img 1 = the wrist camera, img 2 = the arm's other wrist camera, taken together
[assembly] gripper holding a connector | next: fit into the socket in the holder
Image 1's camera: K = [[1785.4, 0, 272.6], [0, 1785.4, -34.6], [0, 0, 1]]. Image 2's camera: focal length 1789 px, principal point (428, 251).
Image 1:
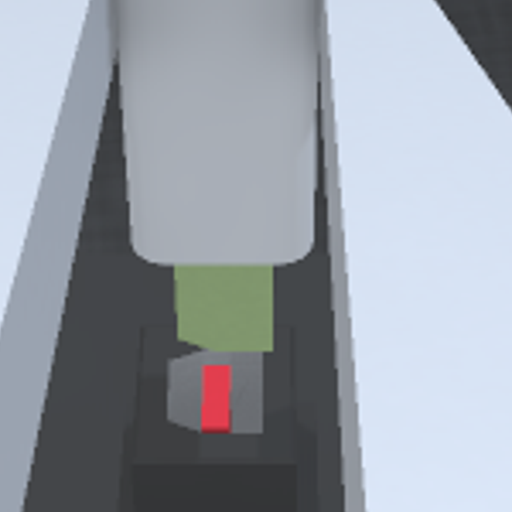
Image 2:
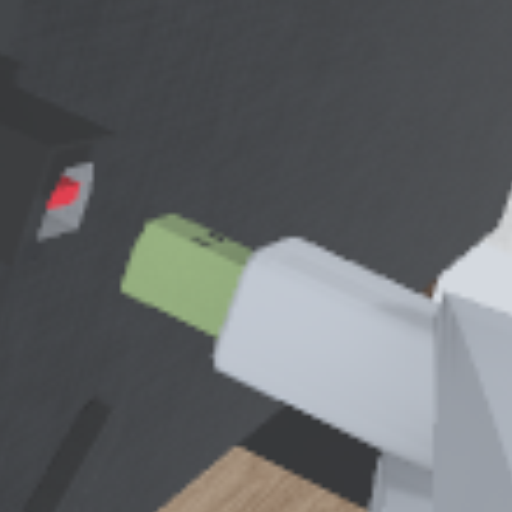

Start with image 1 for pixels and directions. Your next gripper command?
Shift the connector 1.0 mm left. Then guide it straight in.
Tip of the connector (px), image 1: (226, 312)
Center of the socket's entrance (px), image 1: (215, 390)
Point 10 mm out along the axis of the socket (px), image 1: (213, 309)
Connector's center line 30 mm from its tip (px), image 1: (219, 19)
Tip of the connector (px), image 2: (147, 249)
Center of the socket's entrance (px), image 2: (68, 200)
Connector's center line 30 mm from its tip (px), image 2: (413, 376)
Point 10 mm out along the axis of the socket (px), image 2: (153, 240)
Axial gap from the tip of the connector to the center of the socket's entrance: 9.8 mm
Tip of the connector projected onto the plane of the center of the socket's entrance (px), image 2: (65, 209)
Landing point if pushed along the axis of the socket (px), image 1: (228, 391)
